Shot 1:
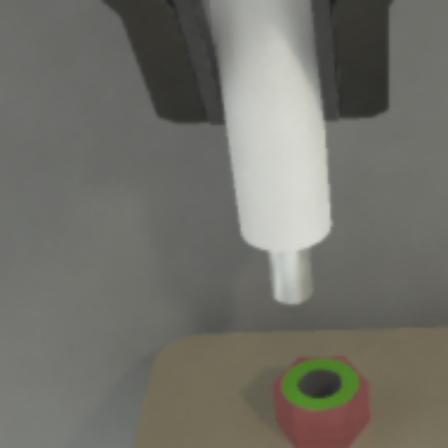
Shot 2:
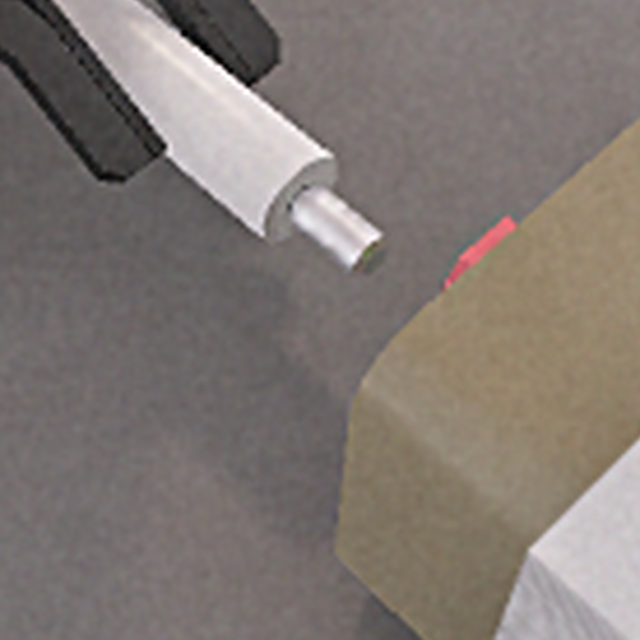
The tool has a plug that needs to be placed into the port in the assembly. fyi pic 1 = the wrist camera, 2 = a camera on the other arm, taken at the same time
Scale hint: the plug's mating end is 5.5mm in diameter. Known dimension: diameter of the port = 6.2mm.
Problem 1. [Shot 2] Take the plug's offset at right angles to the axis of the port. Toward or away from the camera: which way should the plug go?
Toward the camera

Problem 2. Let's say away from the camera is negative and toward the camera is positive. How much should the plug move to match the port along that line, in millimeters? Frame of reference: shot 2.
+4 mm

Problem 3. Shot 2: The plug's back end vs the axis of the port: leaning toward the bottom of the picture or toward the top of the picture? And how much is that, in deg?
0.0°

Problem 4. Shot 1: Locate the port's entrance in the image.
[320, 383]

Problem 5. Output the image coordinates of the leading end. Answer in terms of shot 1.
[293, 296]

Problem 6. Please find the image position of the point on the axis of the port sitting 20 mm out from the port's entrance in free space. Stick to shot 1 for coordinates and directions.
[309, 261]

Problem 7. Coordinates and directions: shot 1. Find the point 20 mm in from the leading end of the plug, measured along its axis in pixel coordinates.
[279, 162]

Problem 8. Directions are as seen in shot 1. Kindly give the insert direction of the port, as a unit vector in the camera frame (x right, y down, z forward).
[0.02, 0.75, 0.66]

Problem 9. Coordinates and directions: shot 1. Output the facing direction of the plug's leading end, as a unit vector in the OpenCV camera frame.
[0.02, 0.75, 0.66]

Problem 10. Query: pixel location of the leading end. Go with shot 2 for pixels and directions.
[375, 262]

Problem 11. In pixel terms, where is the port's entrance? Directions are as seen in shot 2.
[476, 268]

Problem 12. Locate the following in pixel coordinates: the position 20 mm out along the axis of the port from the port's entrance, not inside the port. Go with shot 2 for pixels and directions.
[329, 151]

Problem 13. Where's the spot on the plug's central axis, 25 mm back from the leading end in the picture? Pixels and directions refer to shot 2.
[210, 125]

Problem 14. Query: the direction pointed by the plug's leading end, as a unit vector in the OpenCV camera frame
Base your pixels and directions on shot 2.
[0.68, 0.59, -0.44]

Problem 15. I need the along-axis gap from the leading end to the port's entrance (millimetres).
10

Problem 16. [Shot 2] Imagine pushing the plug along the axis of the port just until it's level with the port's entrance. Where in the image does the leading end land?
[447, 322]

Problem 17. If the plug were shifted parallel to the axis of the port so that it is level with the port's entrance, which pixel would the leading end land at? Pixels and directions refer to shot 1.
[298, 353]

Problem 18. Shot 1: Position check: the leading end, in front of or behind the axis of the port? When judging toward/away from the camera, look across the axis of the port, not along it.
Behind

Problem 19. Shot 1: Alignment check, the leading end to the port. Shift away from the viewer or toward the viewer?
Toward
